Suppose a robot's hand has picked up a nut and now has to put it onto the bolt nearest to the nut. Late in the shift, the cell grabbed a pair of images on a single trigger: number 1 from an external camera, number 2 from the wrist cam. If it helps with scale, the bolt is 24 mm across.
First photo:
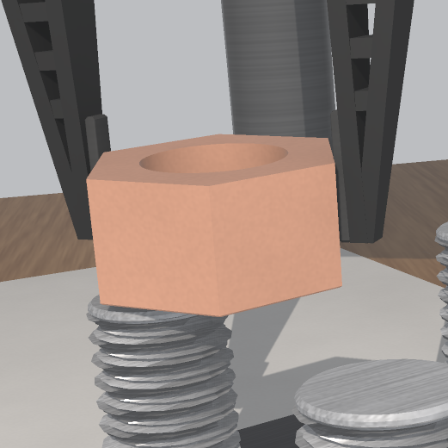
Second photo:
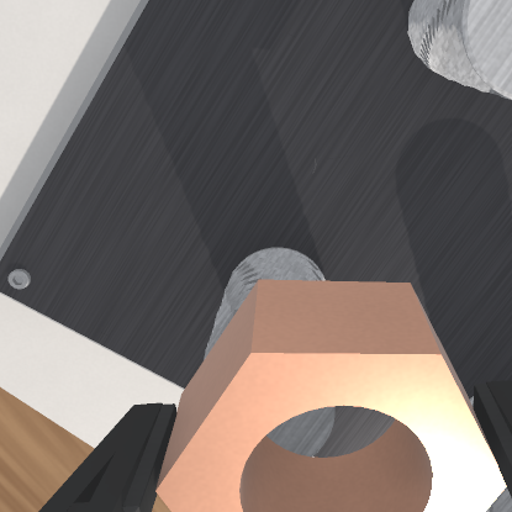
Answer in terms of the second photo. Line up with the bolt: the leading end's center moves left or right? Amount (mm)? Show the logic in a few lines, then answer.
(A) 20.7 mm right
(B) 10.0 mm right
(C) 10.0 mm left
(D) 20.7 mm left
Leading end at (327, 393), bolt at (263, 415)
Gap along the axis ≈ 2.2 mm
Pushed straight on, it lands at (327, 385)
Its miss has a component of 63.0 px right
Scale that way ≈ 6.3 px/mm
Offset = 63.0 / 6.3 = 10.0 mm
Answer: C

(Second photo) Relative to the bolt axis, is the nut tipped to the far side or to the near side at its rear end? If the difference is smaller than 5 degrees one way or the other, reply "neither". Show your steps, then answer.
If it were straight, the nut would be seen about 32° from end-on
It's seen about 35° from end-on
Its rear end leans 35 - 32 = 3° to the far side, so its leading end points to the near side
Answer: neither

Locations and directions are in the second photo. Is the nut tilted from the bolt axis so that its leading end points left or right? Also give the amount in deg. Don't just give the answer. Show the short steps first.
Leading end at (327, 393)
20 mm back along its center line: (337, 485)
If it were straight, that would be at (332, 480)
The difference has a component of 5.5 px right
At about 7.93 px/mm, that's 5.5 / 7.93 = 0.7 mm
Its rear end leans asin(0.7 / 20) = 2° that way, so its leading end points left
Answer: Left, 2 degrees

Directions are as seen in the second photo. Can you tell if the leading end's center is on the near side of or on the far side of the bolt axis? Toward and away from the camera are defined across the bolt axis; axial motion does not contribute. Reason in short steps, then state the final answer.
The second photo: leading end at (327, 393), bolt at (263, 415)
The first photo: leading end at (224, 276), bolt at (157, 295)
Let g be the gap along the axis, d the offset away from the second photo's camera, and s the offset to the right in the second photo
s ≈ 10.0 mm
In the second photo it looks -4.1 mm out along the axis: 0.55 g + 0.83 d - 0.07 s = -4.1
In the first photo it looks 1.8 mm out along the axis: 0.97 g - 0.19 d - 0.14 s = 1.8
Solving: g = 2.2 mm, d = -5.6 mm
Answer: Near side
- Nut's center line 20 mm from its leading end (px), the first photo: (214, 159)
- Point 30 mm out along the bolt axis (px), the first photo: (138, 116)
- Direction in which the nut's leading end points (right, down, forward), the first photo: [0.05, 0.96, 0.27]
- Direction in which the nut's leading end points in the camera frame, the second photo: [-0.10, -0.32, 0.94]
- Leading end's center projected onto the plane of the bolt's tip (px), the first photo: (225, 289)

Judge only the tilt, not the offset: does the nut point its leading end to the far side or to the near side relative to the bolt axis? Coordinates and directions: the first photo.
Far side
